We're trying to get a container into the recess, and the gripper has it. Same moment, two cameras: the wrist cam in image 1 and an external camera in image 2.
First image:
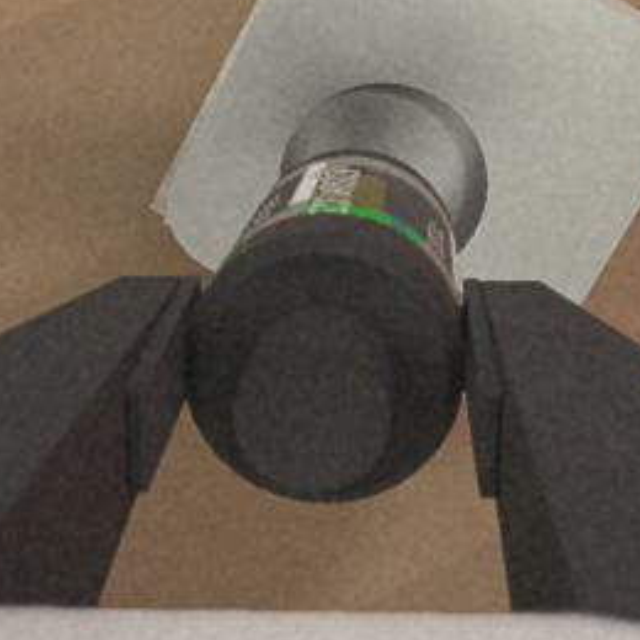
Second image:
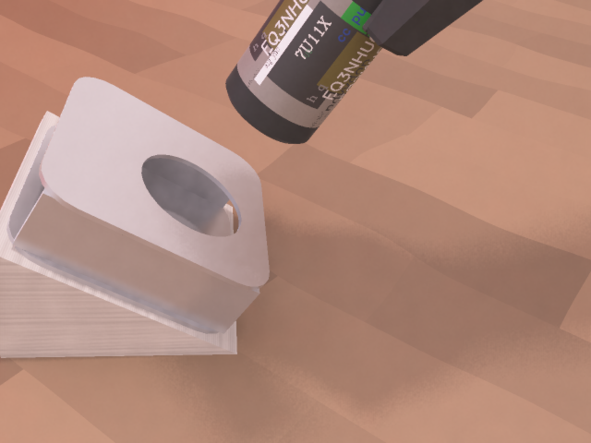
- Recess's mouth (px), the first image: (383, 186)
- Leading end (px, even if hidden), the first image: (353, 246)
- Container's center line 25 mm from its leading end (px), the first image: (342, 291)
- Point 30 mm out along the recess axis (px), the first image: (381, 229)
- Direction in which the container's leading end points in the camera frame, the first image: [0.03, -0.16, 0.99]
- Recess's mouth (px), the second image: (193, 194)
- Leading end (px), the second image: (265, 113)
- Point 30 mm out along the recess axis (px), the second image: (241, 129)
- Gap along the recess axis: 41 mm
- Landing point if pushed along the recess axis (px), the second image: (197, 203)
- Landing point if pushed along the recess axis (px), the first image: (360, 185)

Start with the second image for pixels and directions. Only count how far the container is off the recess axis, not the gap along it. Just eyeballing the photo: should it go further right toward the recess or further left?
It should go further left.

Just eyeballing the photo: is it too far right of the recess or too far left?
It's too far right.

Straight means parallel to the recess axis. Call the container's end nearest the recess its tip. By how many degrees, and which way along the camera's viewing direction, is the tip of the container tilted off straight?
2.9° away from the camera

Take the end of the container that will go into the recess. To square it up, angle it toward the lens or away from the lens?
Toward the lens

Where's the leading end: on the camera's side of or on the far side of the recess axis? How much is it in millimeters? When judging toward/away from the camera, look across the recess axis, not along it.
Camera's side, 3 mm

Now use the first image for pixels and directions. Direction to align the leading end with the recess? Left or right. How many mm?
Right, 4 mm

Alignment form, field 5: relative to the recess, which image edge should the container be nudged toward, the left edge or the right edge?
Right edge
